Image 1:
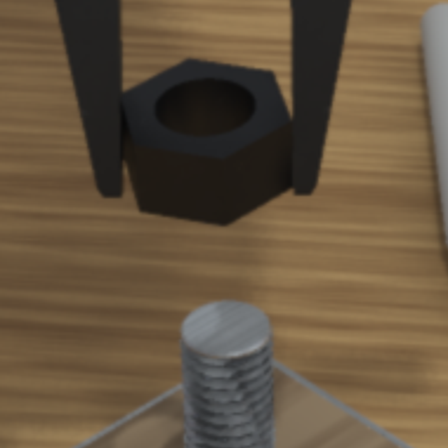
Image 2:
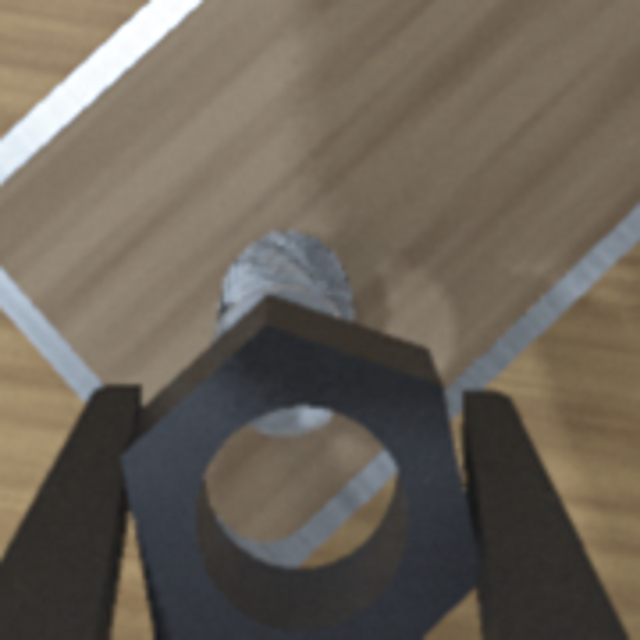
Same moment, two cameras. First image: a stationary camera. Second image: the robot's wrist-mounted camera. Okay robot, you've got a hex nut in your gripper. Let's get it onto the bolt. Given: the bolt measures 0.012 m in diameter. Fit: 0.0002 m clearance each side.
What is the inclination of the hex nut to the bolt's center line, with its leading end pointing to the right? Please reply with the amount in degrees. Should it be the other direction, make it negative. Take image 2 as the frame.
-1
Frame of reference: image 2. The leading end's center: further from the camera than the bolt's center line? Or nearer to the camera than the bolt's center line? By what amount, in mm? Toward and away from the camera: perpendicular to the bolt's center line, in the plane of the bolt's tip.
further, 0.5 mm
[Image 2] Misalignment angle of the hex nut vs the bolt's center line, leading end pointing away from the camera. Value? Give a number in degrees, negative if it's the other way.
+2
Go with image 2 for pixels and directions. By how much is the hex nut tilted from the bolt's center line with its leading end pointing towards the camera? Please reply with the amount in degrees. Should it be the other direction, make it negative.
-2
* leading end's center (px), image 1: (208, 175)
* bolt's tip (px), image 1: (226, 326)
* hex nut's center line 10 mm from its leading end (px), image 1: (205, 108)
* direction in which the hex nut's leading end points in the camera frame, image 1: [0.01, 0.88, 0.48]
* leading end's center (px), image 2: (300, 466)
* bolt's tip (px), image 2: (283, 361)
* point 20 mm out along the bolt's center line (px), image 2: (277, 444)
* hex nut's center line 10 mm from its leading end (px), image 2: (301, 517)
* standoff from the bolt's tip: 22.5 mm
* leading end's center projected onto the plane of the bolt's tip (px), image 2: (302, 368)
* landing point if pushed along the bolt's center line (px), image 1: (214, 324)
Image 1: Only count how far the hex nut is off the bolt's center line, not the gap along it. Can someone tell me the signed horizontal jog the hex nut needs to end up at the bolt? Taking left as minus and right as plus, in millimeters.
+1.5 mm
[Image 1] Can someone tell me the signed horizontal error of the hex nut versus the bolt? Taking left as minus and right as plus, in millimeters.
-1.5 mm
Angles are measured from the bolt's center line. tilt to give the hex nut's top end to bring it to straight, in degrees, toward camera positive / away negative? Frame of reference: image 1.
-2°
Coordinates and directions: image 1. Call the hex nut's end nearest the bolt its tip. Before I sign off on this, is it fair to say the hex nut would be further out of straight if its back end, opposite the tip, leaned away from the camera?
No
